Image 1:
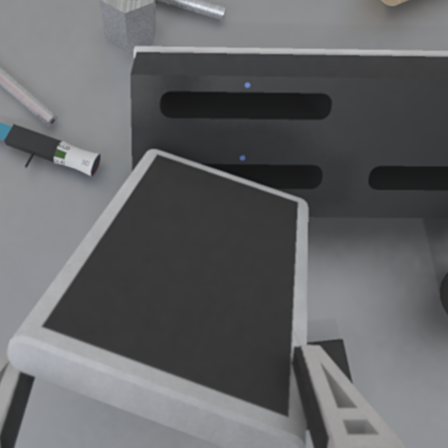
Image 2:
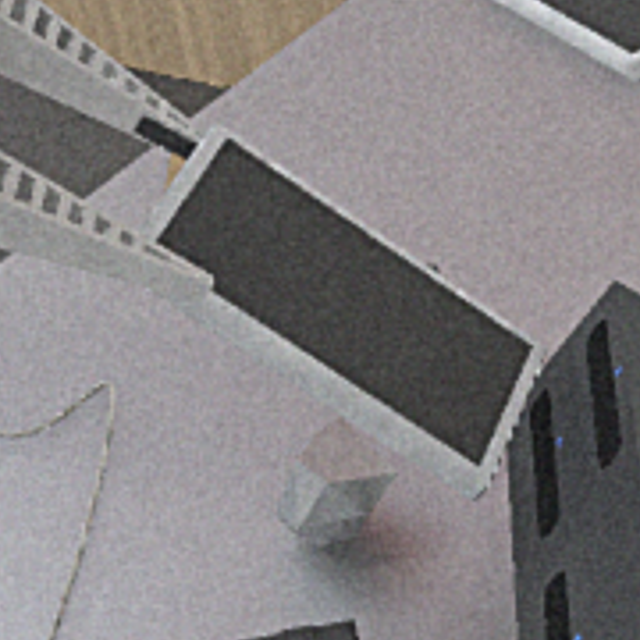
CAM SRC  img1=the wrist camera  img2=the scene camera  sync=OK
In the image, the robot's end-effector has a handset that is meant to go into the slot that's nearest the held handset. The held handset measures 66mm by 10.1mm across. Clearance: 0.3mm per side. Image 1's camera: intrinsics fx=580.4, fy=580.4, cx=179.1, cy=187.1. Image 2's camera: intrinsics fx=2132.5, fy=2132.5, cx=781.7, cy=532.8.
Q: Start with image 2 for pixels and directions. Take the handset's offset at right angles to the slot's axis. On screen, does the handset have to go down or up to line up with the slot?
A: Down

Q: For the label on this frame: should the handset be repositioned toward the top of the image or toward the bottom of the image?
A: Bottom

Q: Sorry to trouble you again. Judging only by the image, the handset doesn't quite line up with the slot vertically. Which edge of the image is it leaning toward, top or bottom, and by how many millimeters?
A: Top, 6 mm

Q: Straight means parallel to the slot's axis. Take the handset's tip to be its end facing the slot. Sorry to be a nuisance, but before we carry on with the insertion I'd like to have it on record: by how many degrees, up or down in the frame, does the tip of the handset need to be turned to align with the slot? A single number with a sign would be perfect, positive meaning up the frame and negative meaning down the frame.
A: +6°

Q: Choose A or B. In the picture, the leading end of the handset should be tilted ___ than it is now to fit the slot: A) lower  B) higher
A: B

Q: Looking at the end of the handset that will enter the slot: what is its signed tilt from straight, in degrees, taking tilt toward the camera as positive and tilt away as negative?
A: 11°

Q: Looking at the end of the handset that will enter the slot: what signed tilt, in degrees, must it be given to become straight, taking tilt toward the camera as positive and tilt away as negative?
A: -11°

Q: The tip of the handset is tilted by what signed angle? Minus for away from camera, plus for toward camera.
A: +11°

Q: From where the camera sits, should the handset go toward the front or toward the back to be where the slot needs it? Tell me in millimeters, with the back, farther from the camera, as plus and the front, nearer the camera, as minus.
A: -6 mm

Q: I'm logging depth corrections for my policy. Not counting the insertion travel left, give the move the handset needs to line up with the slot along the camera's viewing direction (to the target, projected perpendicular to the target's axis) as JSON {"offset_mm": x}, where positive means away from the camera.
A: {"offset_mm": -6}
